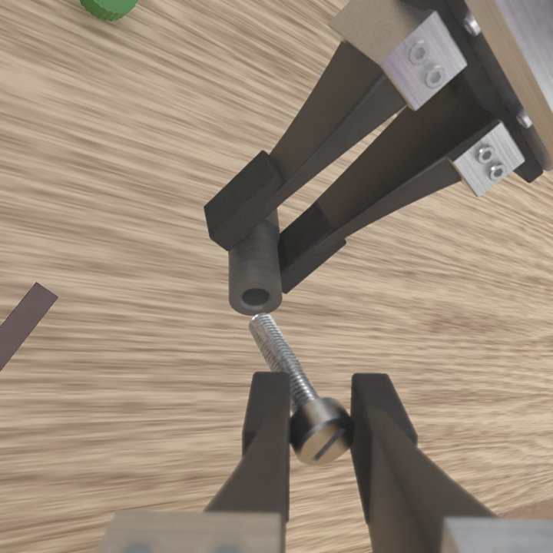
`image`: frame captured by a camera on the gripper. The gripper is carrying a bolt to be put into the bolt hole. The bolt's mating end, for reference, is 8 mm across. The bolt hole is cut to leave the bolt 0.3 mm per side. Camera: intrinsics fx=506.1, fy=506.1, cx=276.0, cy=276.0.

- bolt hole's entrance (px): (255, 299)
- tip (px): (260, 323)
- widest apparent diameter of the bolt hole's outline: 27 px
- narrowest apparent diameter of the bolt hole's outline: 18 px
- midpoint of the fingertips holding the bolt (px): (319, 410)
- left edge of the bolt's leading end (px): (248, 326)
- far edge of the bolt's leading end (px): (261, 332)
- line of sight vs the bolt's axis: 43 degrees
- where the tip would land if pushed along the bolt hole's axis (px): (259, 296)

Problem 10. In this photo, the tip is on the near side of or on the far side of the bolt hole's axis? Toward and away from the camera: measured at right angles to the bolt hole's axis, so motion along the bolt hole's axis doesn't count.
near side

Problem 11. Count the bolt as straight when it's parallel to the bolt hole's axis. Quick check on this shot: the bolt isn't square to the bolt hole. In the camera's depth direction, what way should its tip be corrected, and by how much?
Toward the camera, 12°

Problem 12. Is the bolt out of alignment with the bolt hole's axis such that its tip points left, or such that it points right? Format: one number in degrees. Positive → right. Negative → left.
-17
